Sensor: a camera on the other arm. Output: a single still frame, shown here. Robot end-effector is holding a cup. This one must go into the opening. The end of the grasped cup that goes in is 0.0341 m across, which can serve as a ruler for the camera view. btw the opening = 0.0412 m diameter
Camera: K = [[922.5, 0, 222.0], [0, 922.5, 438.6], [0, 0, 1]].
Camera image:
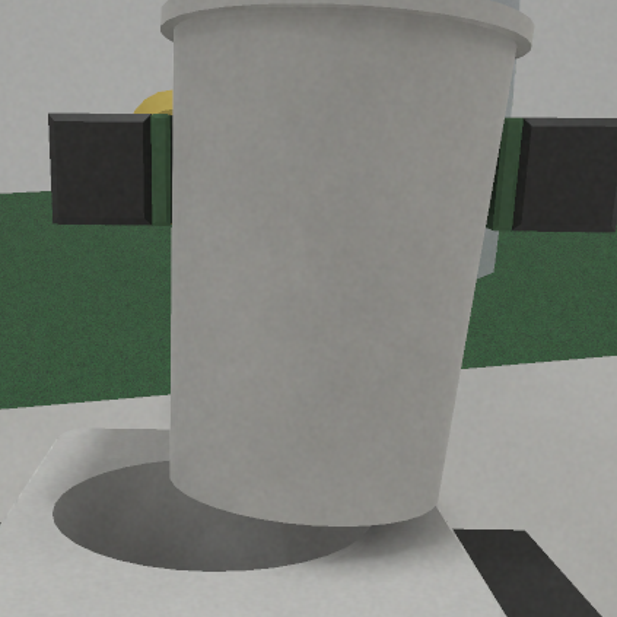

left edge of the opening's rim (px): (56, 501)
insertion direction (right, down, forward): [-0.01, 0.96, 0.28]

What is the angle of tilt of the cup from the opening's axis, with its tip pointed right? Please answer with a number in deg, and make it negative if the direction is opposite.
-3

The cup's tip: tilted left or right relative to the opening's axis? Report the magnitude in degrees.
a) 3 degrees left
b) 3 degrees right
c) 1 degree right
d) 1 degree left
a

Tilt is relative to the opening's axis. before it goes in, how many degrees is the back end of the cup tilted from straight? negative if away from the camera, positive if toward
-2°

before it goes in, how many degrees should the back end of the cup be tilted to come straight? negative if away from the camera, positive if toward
+2°
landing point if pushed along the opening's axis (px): (301, 510)
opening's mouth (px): (212, 505)
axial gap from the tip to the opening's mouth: 4 mm

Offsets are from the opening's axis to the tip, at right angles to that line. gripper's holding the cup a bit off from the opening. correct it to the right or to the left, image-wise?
to the left

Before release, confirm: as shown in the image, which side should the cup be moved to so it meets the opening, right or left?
Left
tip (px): (302, 480)
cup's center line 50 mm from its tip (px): (340, 63)
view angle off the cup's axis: 74 degrees
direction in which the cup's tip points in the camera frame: [-0.06, 0.97, 0.24]
